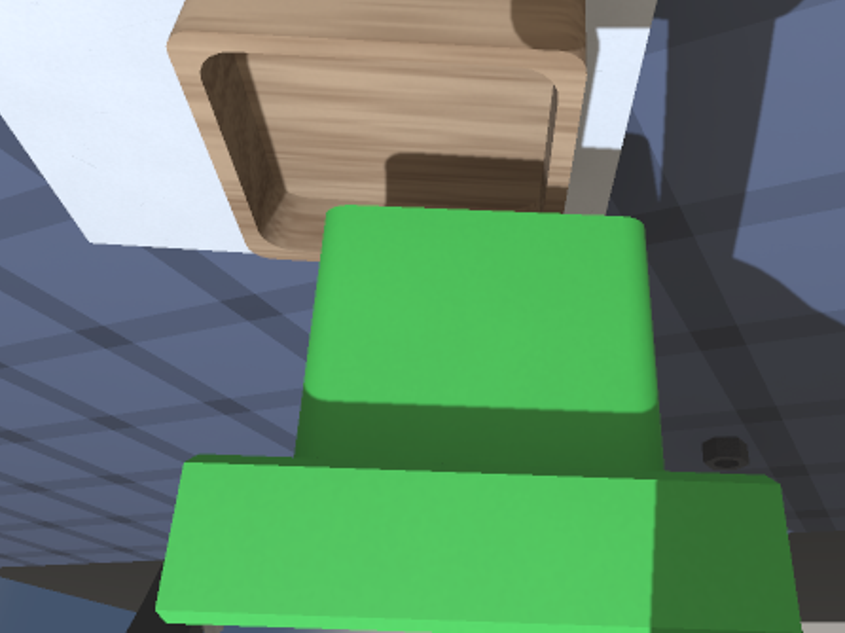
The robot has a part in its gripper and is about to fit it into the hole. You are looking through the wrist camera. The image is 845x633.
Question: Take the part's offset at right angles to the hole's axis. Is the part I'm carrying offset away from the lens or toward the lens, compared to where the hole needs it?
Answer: It's offset away from the lens.
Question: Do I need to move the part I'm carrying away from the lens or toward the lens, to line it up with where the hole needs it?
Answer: I need to move it toward the lens.
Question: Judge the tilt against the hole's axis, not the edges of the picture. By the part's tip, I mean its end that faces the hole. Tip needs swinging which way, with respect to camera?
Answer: Away from the camera.
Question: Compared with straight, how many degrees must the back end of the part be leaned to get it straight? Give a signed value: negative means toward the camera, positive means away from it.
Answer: -8°
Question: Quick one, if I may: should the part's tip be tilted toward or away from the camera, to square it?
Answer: Away
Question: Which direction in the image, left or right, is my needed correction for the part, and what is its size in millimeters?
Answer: Left, 14.9 mm
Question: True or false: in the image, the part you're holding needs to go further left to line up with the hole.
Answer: True
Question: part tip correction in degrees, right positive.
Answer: 3
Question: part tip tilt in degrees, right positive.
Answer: -3
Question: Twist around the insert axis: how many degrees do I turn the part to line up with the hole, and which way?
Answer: 2°, counterclockwise
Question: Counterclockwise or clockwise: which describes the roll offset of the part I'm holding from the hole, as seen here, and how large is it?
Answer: Clockwise, 2°.
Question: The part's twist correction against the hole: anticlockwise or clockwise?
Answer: The twist correction is anticlockwise.
